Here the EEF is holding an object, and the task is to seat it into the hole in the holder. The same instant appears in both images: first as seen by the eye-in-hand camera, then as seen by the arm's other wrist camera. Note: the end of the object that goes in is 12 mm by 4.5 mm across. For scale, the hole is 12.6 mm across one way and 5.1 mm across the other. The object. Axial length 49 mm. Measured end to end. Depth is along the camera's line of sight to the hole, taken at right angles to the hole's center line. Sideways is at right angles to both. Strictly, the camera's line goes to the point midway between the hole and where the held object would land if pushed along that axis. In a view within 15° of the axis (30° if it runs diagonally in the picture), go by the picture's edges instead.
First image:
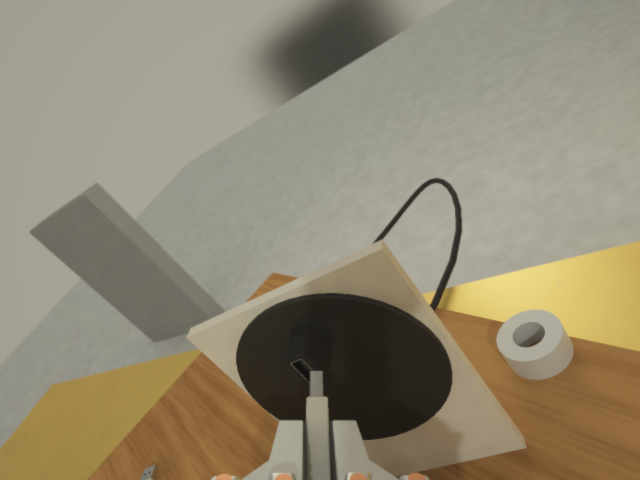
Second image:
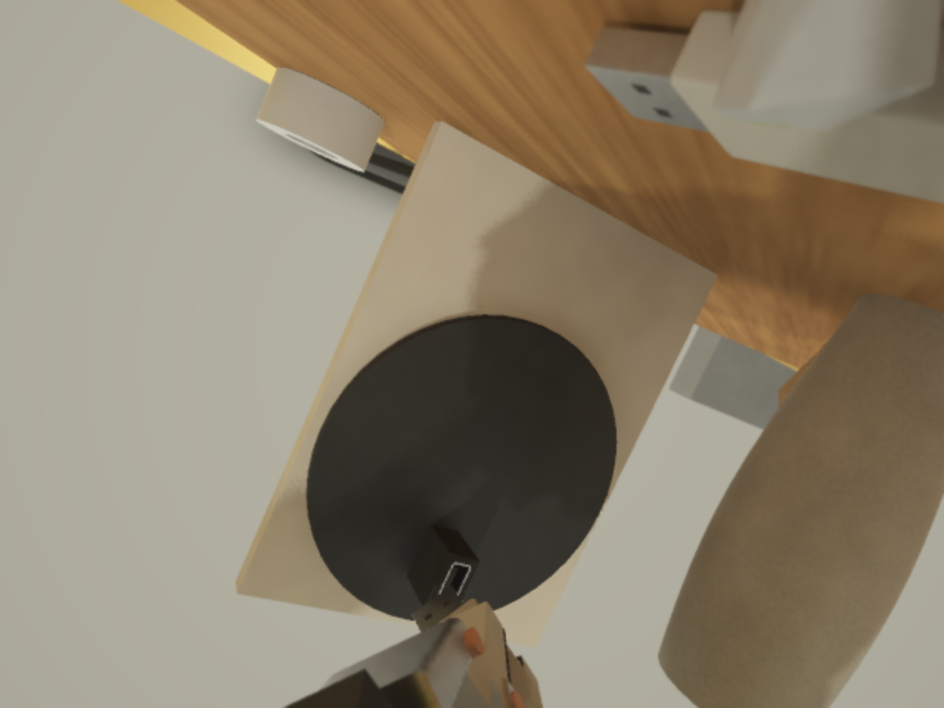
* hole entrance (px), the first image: (305, 371)
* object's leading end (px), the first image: (316, 381)
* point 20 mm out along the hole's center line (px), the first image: (296, 417)
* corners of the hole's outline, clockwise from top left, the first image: (290, 363), (301, 359), (320, 379), (309, 382)
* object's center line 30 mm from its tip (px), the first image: (317, 462)
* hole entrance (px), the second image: (452, 585)
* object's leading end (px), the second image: (435, 605)
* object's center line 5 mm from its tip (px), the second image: (441, 615)
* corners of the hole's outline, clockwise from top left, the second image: (454, 563), (470, 566), (450, 608), (434, 605)
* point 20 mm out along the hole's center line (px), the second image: (481, 633)
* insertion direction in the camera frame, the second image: [-0.37, -0.27, 0.89]
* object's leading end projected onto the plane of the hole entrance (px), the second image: (425, 586)
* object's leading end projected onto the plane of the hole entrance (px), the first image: (319, 362)
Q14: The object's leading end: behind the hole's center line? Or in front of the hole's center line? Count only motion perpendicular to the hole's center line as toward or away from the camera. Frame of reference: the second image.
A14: in front
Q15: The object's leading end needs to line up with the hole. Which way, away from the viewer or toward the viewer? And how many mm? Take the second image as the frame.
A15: away, 4.7 mm
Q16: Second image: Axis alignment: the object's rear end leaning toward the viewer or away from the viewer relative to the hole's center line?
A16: toward
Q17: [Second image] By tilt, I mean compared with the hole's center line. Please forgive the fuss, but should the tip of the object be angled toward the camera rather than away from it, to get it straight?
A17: Yes
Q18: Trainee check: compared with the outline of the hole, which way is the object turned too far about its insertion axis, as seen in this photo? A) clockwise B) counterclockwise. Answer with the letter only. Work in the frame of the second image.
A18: A
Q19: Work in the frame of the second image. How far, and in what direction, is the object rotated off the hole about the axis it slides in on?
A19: 37 degrees clockwise
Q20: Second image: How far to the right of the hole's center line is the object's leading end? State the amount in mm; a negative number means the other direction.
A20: -6.1
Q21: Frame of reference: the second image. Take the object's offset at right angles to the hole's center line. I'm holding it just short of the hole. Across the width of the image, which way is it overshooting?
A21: To the left.
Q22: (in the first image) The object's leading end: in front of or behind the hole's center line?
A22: in front
